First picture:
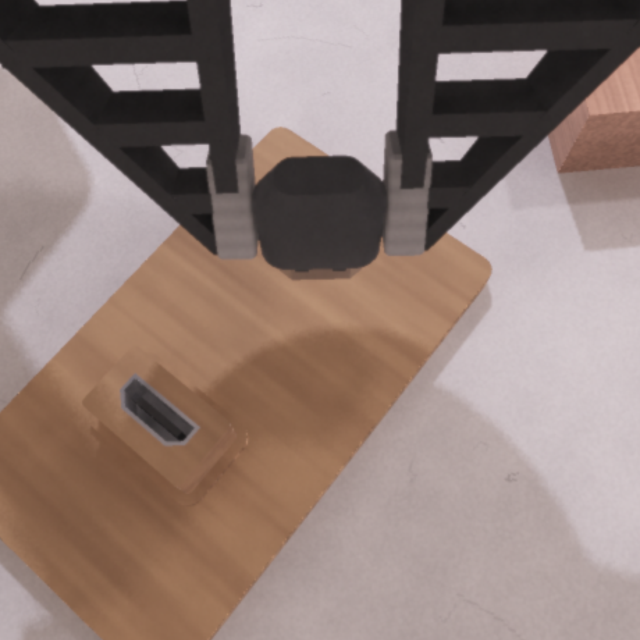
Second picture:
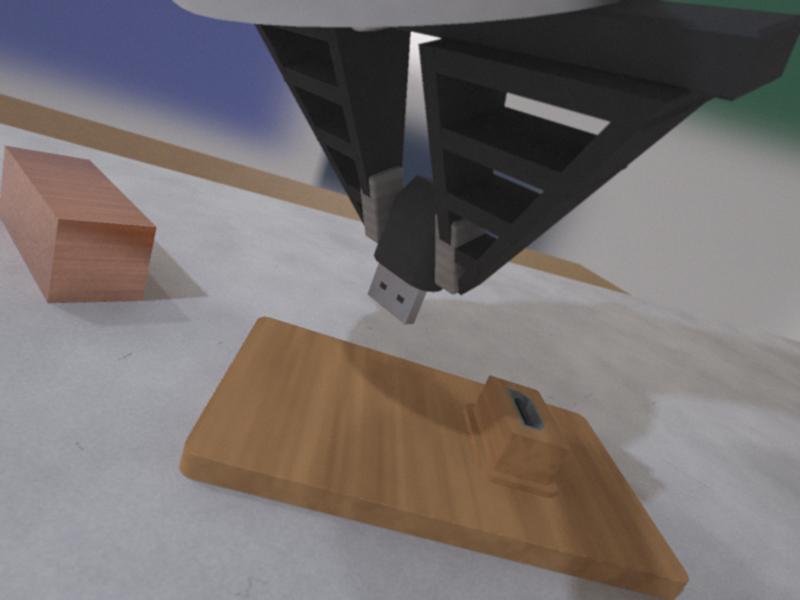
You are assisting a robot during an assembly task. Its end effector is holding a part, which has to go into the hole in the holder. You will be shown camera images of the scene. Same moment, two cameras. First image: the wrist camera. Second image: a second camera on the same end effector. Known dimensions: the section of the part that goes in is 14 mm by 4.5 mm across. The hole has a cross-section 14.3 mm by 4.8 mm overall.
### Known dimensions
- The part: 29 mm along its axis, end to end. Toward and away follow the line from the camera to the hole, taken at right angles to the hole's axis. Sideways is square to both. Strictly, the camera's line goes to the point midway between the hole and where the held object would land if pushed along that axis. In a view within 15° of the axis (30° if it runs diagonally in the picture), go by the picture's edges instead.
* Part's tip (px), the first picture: x=320, y=268
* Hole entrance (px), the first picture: x=155, y=413
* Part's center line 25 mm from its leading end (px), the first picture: x=319, y=192
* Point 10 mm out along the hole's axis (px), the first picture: x=141, y=398
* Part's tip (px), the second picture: x=392, y=309
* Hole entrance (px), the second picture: x=526, y=409
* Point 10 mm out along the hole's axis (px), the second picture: x=545, y=372
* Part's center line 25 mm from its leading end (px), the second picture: x=432, y=205
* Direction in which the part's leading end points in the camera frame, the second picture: [-0.34, 0.88, 0.33]
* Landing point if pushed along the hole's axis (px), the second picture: x=378, y=346
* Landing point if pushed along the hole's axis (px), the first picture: x=321, y=290
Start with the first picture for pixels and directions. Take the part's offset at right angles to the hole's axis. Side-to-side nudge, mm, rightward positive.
-35 mm
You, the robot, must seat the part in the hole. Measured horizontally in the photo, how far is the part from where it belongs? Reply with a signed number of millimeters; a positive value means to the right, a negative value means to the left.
+35 mm
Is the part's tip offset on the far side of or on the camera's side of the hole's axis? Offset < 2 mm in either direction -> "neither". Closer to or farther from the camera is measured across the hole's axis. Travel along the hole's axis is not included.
Far side
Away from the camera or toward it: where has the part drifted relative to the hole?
Away from it
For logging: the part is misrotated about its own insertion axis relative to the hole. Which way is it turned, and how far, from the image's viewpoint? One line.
counterclockwise 39 degrees
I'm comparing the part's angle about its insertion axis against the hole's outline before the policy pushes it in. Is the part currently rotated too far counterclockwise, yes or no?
Yes.
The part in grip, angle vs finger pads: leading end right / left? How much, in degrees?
0°
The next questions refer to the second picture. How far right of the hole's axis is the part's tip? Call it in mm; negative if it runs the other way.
-37
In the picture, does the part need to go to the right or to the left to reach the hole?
It needs to go to the right.
